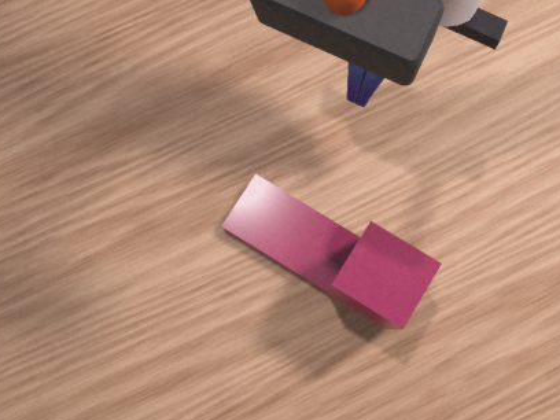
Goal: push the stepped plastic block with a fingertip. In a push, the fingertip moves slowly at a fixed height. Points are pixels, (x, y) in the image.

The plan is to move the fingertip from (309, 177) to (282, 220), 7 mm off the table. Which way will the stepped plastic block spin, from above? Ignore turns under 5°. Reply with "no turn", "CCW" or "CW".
CCW
